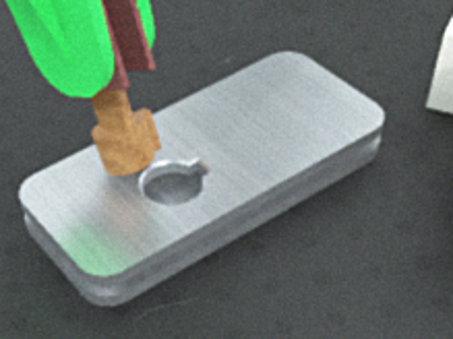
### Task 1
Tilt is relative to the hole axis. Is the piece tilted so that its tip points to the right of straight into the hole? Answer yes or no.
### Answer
yes
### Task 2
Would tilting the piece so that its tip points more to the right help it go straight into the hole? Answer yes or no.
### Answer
no
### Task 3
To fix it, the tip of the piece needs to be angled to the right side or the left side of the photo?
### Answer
It needs to be angled to the left side.
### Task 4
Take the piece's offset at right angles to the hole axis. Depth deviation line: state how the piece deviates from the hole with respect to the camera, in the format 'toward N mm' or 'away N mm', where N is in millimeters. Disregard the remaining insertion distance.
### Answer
away 4.8 mm
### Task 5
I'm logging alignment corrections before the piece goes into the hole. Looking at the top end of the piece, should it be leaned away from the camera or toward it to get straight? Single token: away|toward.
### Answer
toward
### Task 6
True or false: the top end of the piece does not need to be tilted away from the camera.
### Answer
True
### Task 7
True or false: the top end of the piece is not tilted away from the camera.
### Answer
False
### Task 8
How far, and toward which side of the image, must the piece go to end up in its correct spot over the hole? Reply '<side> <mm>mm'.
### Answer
right 10.1mm
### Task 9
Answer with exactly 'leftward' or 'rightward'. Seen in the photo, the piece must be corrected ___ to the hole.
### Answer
rightward
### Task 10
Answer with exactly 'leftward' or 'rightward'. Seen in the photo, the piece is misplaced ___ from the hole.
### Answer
leftward
